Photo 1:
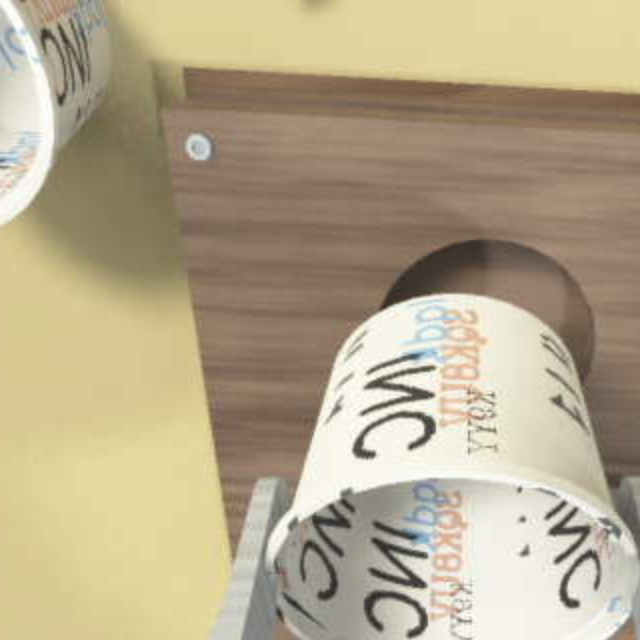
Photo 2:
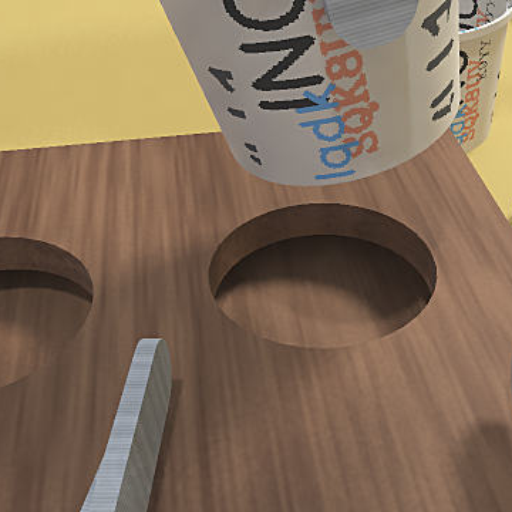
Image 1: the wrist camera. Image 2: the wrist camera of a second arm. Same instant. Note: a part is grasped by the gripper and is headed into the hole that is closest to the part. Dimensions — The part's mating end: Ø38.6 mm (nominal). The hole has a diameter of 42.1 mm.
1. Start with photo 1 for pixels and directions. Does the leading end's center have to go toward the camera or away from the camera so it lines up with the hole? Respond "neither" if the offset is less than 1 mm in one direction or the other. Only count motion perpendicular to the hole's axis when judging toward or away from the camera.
Away
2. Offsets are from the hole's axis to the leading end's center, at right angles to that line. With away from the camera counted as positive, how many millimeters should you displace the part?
5.1 mm
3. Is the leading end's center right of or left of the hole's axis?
Left
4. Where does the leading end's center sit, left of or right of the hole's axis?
Left
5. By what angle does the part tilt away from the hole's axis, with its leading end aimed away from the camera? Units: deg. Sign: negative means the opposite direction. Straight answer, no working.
-13
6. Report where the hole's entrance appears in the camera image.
(484, 349)
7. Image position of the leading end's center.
(454, 396)
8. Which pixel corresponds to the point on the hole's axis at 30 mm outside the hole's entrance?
(490, 433)
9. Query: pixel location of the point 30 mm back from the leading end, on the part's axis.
(452, 551)
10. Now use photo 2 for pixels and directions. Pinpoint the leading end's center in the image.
(342, 114)
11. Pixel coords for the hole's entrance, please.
(323, 267)
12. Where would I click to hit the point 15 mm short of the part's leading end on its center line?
(321, 25)
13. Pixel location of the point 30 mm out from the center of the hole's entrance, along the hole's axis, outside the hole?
(321, 116)
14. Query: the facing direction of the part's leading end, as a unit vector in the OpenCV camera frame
[0.21, 0.66, 0.72]
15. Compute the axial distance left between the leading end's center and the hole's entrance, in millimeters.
27.0 mm
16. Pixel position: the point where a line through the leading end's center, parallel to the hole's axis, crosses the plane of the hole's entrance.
(341, 245)
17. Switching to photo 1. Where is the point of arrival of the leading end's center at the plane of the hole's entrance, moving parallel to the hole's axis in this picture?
(454, 325)
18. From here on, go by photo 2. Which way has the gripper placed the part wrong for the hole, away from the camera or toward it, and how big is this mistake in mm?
Away from the camera, 6.7 mm.
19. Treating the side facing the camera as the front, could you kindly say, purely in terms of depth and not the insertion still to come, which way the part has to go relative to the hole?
Toward the front
